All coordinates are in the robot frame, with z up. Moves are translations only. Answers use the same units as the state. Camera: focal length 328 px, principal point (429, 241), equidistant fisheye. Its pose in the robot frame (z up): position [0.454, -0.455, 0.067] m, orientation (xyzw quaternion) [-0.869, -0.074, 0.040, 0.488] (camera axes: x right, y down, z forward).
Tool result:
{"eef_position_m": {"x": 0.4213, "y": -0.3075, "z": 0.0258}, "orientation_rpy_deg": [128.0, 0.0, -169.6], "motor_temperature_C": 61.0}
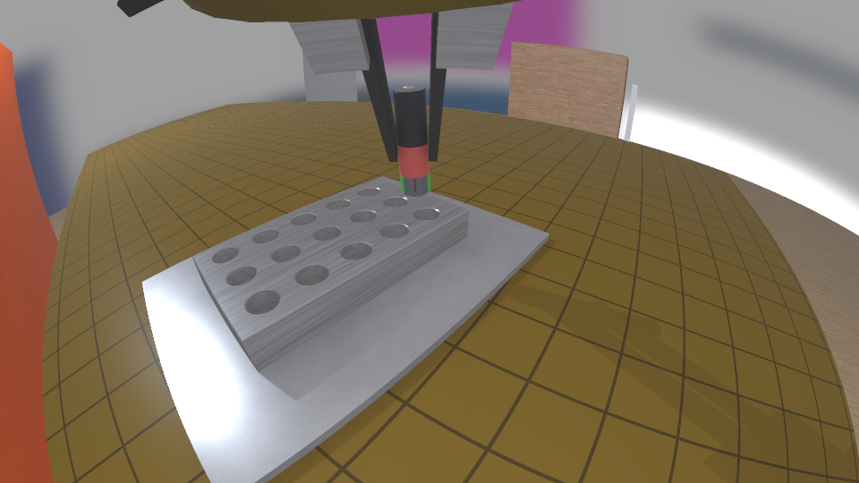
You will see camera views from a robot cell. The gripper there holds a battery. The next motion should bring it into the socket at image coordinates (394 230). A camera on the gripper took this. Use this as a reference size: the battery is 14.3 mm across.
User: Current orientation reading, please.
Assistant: [128.0, 0.0, -169.6]
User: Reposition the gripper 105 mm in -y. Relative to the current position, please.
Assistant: {"x": 0.0000, "y": -0.1050, "z": 0.0000}
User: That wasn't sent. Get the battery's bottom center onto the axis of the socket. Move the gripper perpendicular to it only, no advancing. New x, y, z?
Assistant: {"x": 0.4094, "y": -0.3085, "z": 0.0258}
